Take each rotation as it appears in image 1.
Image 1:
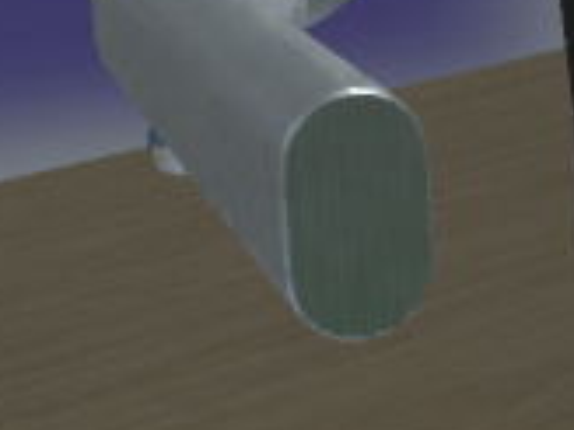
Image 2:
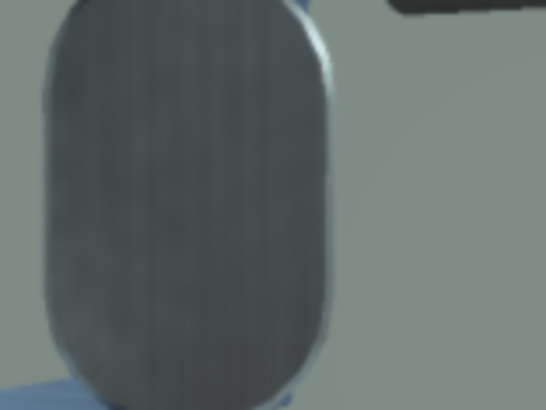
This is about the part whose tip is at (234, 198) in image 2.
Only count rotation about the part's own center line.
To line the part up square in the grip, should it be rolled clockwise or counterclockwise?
counterclockwise
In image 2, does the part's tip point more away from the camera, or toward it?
away
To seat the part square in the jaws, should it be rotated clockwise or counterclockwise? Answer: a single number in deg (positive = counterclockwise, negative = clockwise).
2
